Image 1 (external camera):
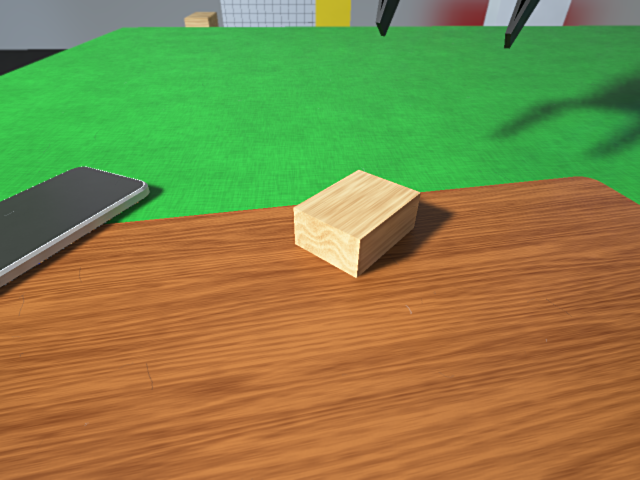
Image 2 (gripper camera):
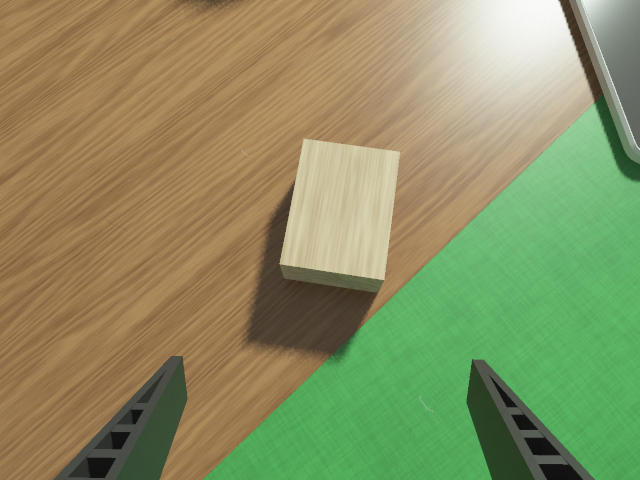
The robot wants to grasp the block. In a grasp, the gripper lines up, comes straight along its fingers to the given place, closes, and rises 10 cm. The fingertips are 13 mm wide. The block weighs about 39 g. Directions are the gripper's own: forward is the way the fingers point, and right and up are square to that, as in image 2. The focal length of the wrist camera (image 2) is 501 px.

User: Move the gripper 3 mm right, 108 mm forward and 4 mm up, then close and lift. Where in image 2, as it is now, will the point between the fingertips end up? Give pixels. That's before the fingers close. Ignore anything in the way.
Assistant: (334, 219)

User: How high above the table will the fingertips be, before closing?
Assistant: 17 mm

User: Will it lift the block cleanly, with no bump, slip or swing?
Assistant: Yes.

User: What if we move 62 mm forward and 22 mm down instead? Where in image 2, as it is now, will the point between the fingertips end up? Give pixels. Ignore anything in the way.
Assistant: (326, 324)

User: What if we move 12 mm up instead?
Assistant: (326, 338)
